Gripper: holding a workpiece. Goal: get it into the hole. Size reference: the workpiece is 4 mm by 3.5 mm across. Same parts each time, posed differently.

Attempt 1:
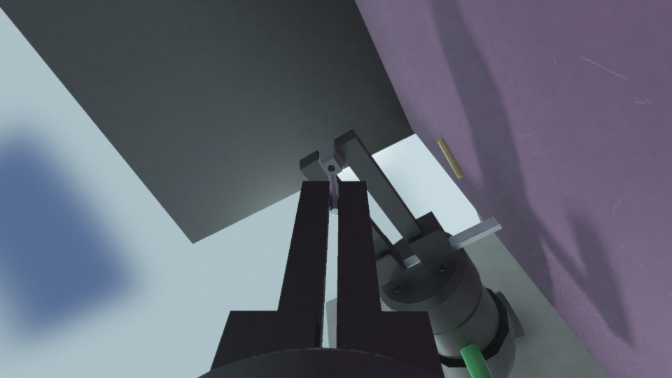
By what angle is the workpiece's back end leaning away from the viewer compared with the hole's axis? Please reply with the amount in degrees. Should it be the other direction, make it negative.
-1

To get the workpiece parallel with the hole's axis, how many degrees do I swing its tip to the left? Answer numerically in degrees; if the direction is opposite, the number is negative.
-3

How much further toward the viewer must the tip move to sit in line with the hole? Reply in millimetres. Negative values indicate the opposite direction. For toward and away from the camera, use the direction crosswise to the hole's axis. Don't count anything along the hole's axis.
-0.9
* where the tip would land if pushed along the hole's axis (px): [332, 166]
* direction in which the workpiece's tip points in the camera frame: [-0.04, -0.44, 0.90]

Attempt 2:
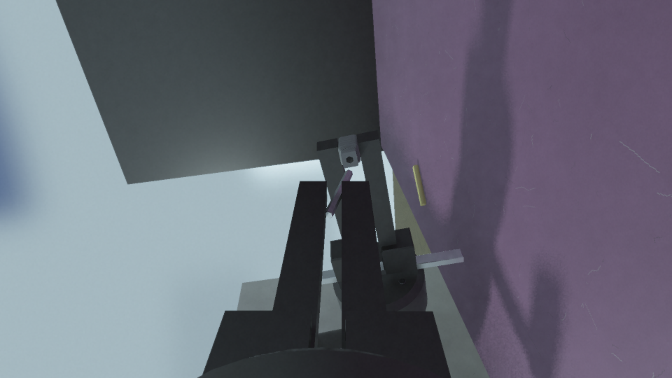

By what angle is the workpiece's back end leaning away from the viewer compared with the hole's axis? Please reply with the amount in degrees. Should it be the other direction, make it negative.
7

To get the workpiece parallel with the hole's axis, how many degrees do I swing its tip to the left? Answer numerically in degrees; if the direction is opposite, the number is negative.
16

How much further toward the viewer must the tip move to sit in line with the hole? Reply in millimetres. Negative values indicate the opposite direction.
-2.7
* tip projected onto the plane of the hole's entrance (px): [348, 155]
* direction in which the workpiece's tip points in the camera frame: [0.28, -0.54, 0.79]

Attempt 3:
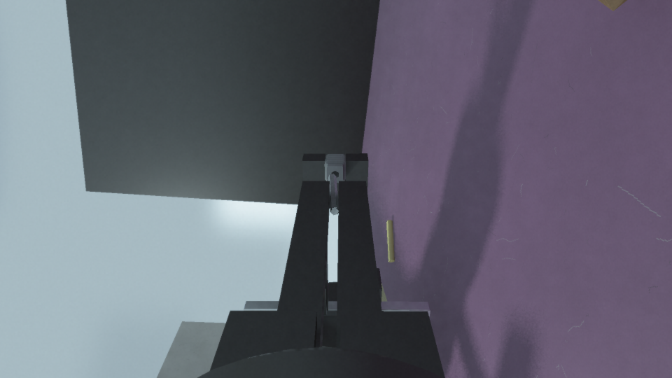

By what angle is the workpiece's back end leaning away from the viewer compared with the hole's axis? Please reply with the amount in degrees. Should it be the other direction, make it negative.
8

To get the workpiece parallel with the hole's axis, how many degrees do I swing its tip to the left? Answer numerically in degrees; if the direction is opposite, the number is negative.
-4

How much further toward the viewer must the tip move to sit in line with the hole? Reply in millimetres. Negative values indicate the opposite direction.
-1.2
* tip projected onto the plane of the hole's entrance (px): [332, 172]
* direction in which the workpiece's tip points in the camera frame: [-0.04, -0.44, 0.90]

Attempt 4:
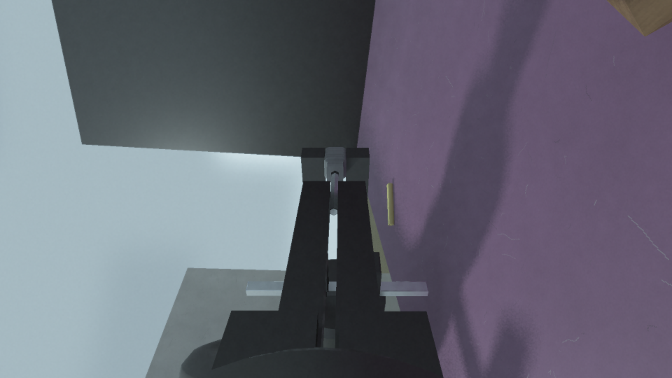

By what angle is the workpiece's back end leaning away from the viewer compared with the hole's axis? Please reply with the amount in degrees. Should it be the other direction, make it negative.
0

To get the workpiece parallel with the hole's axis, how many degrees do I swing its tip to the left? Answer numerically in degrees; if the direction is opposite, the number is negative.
0

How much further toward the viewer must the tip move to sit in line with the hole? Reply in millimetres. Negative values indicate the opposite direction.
0.0
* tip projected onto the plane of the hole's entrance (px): [335, 174]
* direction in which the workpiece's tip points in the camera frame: [0.01, -0.45, 0.89]

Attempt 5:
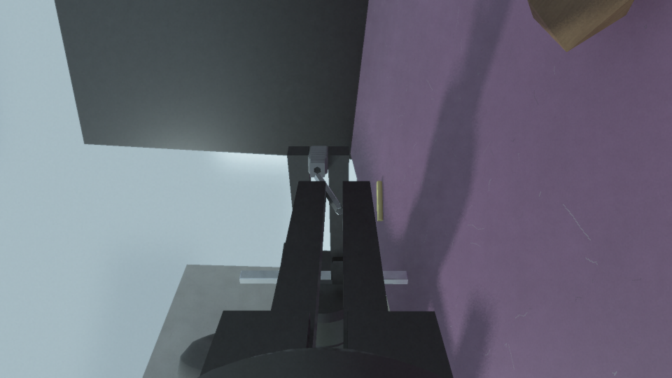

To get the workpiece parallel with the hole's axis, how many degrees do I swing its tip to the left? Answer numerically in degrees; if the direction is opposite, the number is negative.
-18

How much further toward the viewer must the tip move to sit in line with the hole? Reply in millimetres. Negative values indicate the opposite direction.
-7.8
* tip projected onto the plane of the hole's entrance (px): [320, 157]
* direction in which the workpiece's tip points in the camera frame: [-0.30, -0.44, 0.85]

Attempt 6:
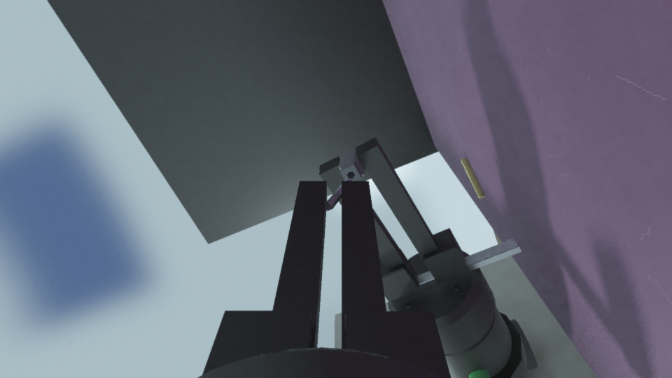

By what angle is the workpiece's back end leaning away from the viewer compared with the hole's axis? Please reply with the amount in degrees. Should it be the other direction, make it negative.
-4

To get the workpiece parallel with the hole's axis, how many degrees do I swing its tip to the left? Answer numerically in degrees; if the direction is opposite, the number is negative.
11

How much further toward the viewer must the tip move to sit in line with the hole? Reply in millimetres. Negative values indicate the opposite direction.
-1.0
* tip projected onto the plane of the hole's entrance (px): [349, 173]
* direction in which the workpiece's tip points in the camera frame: [0.27, -0.33, 0.91]

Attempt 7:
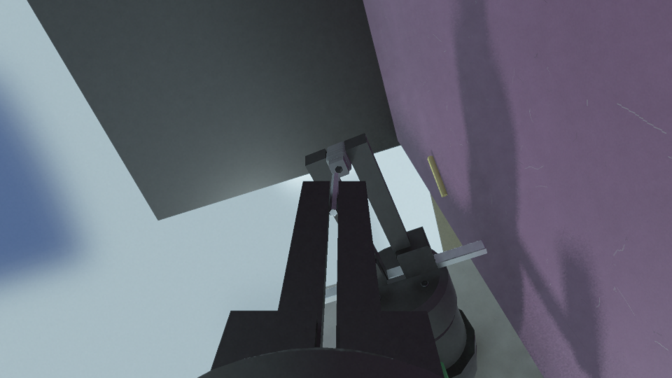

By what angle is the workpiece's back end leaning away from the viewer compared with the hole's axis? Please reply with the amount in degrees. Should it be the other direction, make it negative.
1

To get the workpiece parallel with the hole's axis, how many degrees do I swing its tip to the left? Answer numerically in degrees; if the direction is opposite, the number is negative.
1

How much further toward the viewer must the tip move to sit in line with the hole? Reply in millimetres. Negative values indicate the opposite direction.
-0.8
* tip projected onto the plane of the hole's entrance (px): [336, 168]
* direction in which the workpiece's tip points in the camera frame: [0.03, -0.47, 0.88]

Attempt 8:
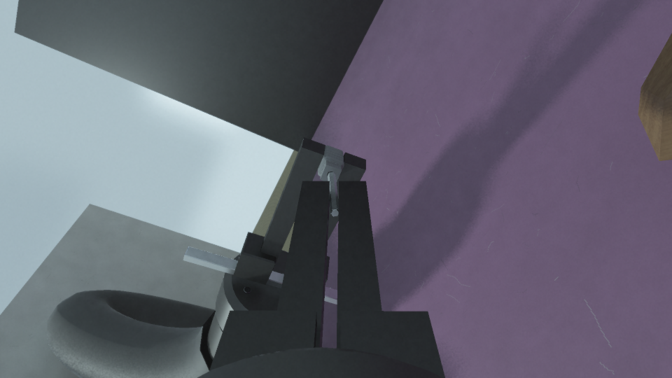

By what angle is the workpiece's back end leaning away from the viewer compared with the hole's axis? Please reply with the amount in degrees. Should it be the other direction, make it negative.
1

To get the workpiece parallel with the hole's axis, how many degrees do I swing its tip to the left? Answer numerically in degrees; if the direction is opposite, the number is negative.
-2

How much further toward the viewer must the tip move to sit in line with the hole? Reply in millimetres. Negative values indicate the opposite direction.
-0.9
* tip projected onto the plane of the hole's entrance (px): [331, 173]
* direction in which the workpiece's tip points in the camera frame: [-0.05, -0.48, 0.87]
